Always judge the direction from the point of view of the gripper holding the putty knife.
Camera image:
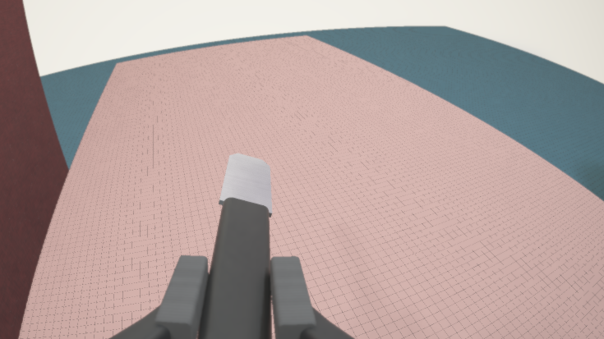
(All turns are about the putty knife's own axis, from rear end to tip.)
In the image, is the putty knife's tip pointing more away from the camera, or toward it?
away
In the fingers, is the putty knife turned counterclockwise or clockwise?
clockwise
